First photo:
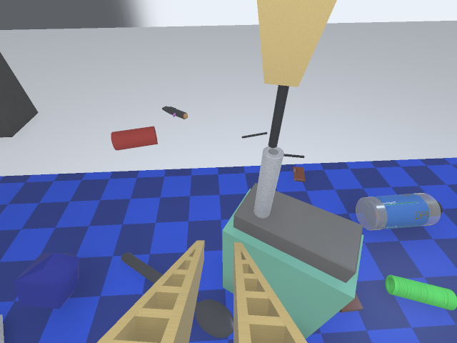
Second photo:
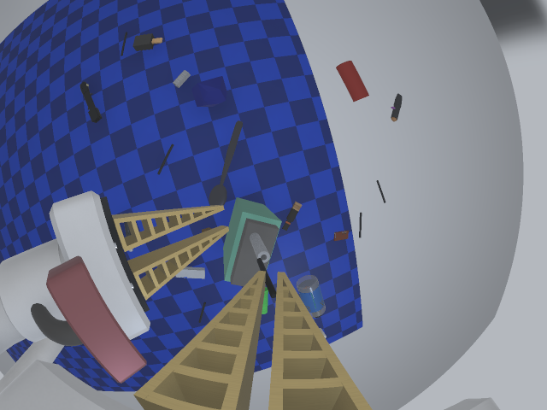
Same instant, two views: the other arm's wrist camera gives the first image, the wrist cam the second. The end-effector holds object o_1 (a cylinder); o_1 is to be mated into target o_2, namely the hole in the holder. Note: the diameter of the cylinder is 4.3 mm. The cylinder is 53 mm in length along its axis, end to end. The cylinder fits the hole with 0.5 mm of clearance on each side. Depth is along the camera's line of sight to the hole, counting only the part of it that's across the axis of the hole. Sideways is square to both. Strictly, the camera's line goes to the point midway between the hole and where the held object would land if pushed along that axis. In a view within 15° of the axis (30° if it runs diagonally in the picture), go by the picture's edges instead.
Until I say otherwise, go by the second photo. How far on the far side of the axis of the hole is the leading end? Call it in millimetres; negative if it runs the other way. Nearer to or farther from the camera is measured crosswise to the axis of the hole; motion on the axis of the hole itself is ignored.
-2.9

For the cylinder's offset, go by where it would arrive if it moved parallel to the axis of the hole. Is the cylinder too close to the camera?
Yes.
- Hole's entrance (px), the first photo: (273, 151)
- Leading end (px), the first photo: (272, 146)
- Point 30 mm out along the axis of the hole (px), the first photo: (283, 97)
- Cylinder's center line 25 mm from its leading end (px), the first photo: (281, 97)
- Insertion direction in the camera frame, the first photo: [0.01, 0.72, 0.69]
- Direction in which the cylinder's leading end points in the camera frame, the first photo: [0.01, 0.72, 0.69]
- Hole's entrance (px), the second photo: (263, 257)
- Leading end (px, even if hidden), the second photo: (259, 260)
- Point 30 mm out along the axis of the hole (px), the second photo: (271, 273)
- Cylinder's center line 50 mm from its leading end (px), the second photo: (273, 293)
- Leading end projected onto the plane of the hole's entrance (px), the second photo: (257, 256)
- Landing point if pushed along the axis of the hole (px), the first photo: (270, 157)

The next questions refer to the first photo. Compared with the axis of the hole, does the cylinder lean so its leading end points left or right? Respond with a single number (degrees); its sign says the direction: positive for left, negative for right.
0
